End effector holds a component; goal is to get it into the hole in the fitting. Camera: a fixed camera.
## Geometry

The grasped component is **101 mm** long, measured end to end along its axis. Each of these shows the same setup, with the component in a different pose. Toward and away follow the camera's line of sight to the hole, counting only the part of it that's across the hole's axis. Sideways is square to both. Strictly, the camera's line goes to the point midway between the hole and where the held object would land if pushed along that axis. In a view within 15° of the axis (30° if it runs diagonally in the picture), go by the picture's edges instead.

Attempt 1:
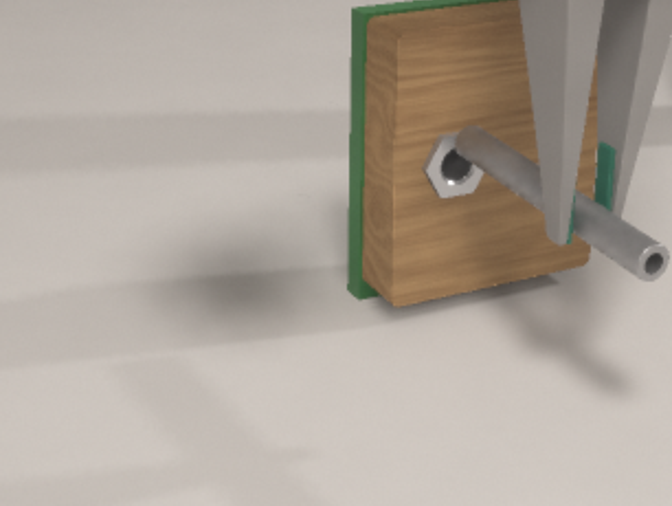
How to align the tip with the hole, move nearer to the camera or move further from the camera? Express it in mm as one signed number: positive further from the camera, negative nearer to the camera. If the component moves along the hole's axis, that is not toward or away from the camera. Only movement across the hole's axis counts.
+6.0
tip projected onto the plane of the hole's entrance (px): (460, 135)
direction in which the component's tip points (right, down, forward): [-0.46, -0.29, 0.84]

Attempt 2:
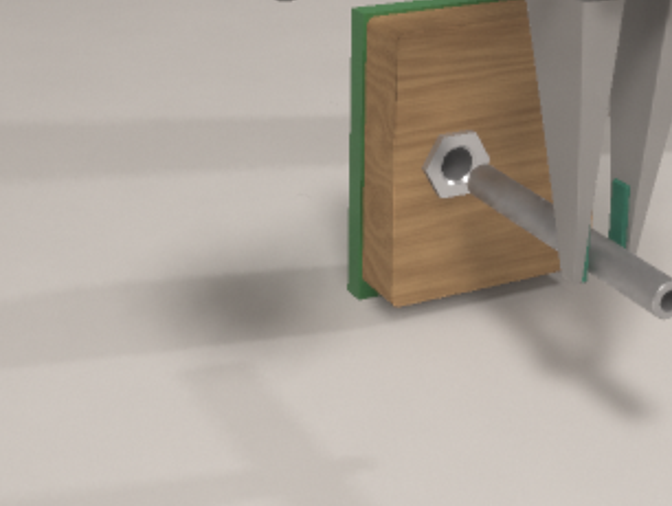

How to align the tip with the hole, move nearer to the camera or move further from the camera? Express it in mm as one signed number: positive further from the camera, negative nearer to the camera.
0.0
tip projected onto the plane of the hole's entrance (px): (458, 165)
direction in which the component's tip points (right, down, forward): [-0.46, -0.26, 0.85]

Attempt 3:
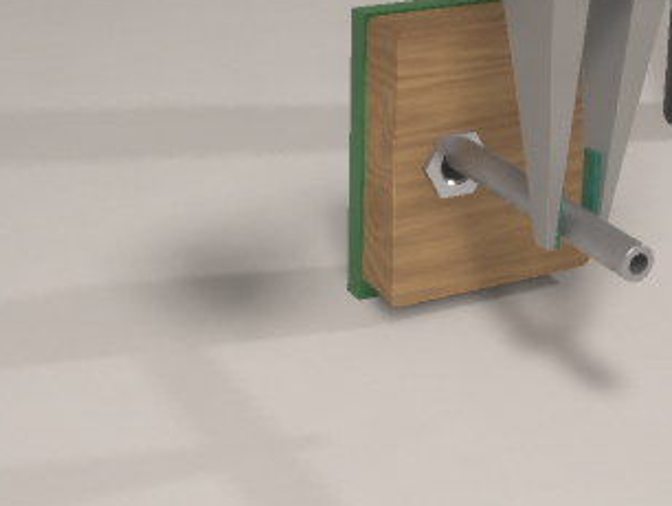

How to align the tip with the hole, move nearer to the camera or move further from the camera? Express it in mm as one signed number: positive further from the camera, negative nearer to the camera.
+2.7
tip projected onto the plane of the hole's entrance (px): (459, 152)
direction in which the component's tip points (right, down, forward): [-0.46, -0.26, 0.85]

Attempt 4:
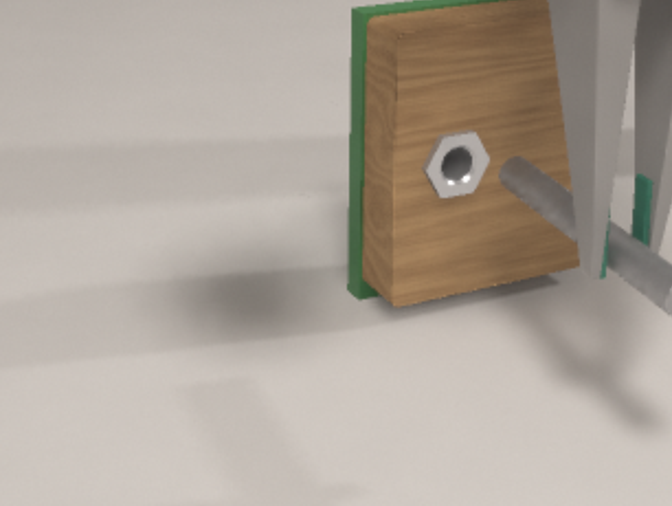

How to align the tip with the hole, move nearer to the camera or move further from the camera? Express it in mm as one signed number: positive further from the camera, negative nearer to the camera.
-1.8
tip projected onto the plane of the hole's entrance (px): (474, 148)
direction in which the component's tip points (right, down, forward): [-0.37, -0.26, 0.89]

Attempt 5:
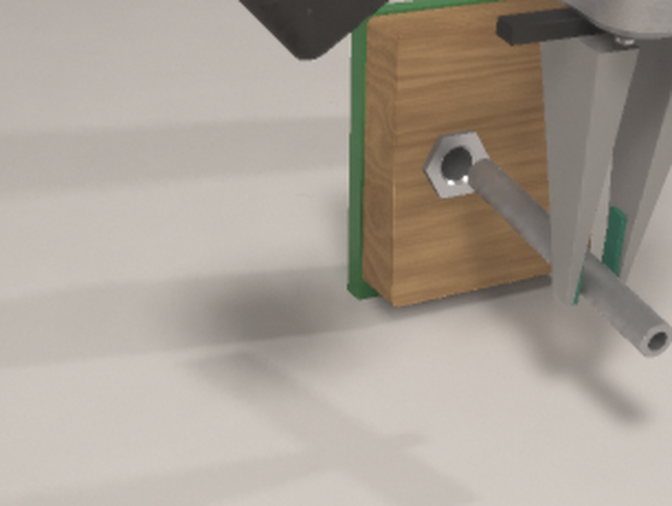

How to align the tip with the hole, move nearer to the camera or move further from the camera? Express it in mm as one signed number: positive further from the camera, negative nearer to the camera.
-2.6
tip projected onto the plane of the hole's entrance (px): (466, 164)
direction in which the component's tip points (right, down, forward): [-0.45, -0.41, 0.80]

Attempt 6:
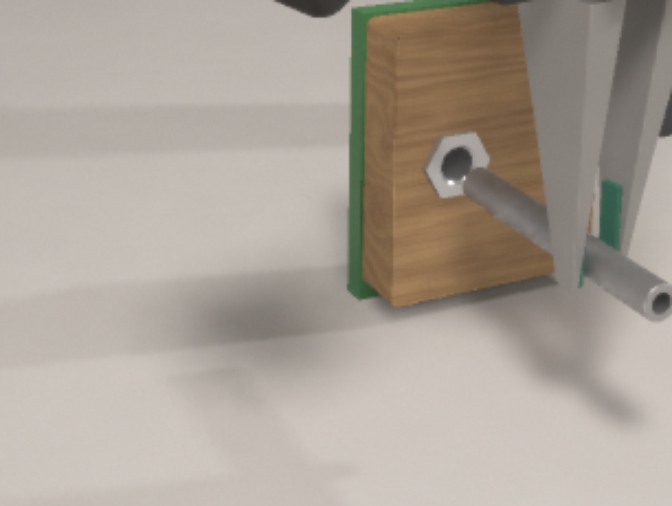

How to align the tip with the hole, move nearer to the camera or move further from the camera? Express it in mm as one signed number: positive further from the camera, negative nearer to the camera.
+2.6
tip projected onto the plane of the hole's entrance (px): (451, 166)
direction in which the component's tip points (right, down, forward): [-0.45, -0.25, 0.86]

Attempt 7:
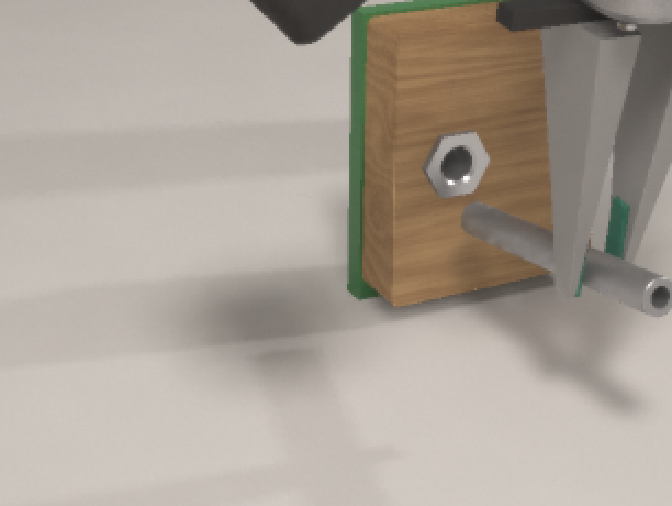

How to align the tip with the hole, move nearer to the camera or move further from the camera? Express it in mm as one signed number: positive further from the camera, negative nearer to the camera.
-9.4
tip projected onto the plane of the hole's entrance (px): (457, 206)
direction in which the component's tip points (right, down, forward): [-0.46, -0.12, 0.88]

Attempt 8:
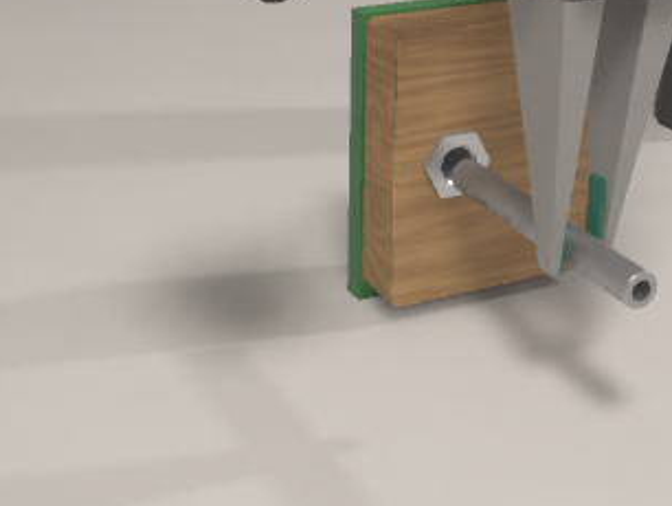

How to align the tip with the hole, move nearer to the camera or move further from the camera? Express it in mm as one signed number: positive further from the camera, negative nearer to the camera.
-1.2
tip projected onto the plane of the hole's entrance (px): (458, 170)
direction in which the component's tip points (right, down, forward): [-0.44, -0.25, 0.86]
